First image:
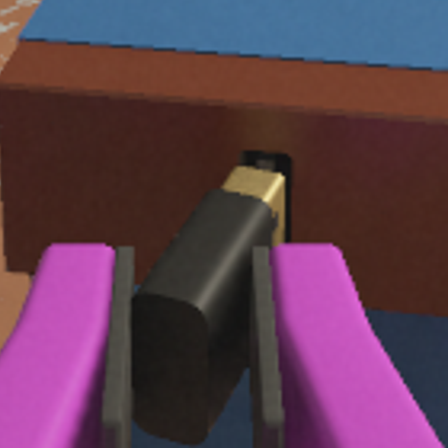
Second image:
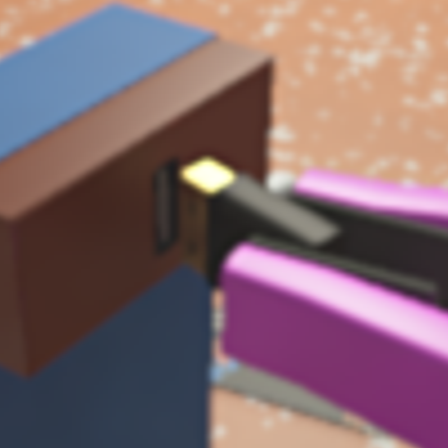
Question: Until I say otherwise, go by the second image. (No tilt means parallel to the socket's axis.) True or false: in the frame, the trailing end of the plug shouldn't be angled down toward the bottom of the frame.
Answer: True
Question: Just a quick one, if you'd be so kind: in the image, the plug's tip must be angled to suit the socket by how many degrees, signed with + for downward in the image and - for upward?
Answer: +7.4°
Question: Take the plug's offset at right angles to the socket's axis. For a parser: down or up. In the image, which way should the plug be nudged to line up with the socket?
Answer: down
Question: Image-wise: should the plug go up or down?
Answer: Down
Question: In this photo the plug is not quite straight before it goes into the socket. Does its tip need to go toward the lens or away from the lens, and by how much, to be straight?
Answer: Toward the lens, 9.6°
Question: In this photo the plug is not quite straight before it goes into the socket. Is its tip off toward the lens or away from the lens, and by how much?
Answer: Away from the lens, 9.6°
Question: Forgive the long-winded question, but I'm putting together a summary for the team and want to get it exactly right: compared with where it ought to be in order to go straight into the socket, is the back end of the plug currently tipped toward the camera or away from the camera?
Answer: Toward
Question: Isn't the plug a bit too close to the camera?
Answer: Yes
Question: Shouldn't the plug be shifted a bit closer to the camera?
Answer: No
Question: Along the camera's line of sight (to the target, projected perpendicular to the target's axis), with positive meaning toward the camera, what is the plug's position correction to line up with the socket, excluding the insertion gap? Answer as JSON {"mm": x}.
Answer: {"mm": -1}
